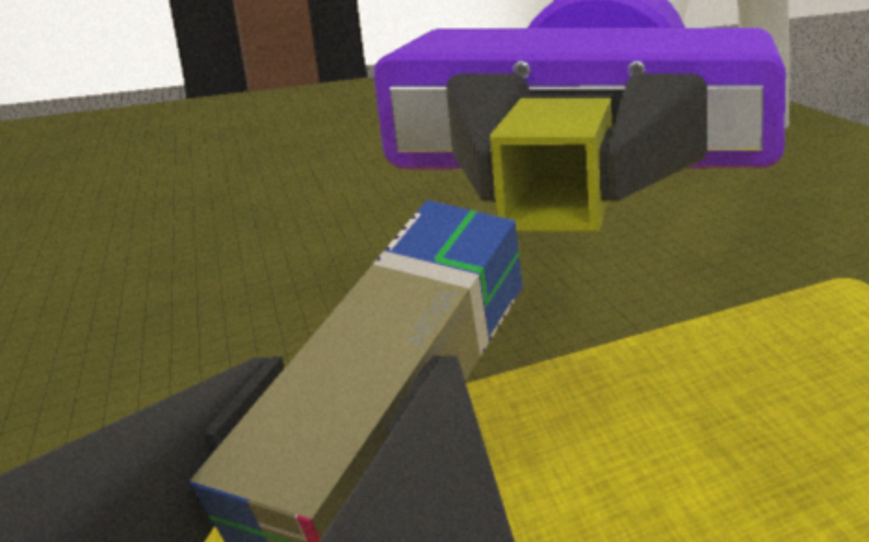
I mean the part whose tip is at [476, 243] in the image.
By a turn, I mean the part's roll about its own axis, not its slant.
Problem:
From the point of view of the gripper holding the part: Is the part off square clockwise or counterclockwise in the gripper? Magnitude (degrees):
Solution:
clockwise, 4°

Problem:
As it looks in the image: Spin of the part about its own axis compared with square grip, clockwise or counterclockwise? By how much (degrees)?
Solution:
clockwise, 4°
